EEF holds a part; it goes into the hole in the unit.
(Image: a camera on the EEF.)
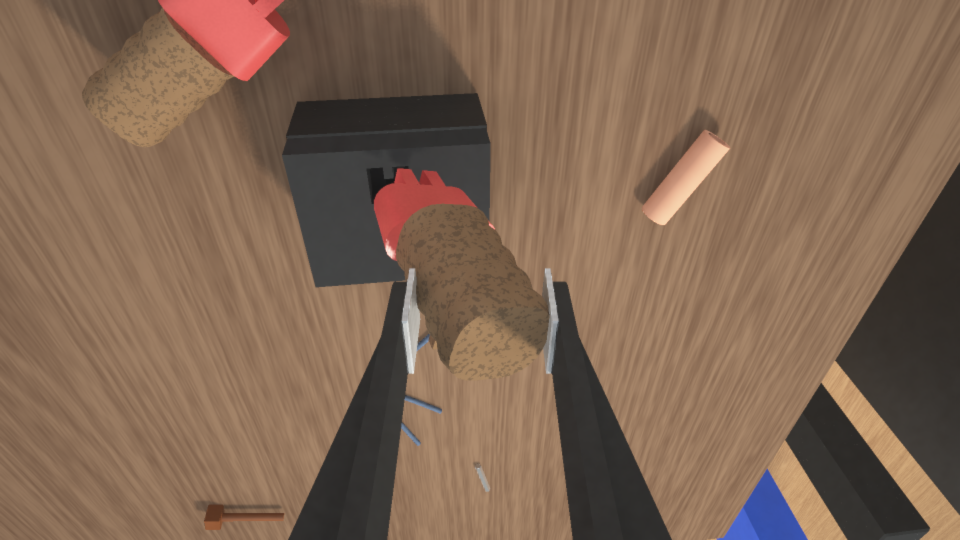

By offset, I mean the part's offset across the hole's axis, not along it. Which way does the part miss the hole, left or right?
right
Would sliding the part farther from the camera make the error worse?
No
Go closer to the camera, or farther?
Farther.
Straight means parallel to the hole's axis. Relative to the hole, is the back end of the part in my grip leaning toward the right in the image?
Yes
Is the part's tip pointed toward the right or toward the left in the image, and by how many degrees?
Toward the left, 14.8°
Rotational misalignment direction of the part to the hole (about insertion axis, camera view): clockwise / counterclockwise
clockwise
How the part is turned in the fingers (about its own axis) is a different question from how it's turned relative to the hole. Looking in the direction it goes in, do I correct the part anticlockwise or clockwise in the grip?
anticlockwise
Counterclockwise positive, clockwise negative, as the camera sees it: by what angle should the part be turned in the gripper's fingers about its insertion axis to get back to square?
17.4°
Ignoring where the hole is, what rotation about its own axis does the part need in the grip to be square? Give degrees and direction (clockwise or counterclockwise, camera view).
17.4° counterclockwise
